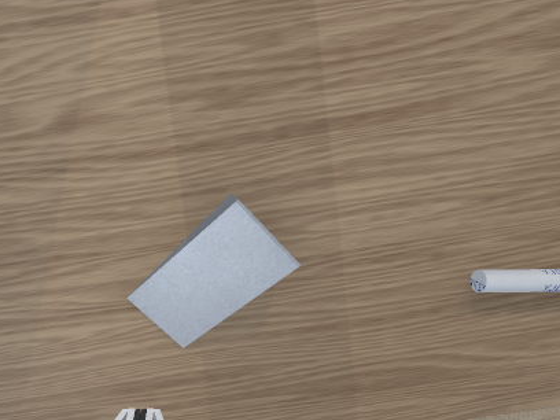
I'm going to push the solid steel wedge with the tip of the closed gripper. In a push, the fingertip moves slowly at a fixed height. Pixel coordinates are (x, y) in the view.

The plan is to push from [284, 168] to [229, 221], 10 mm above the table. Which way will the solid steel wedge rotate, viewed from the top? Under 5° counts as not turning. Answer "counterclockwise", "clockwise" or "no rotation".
counterclockwise
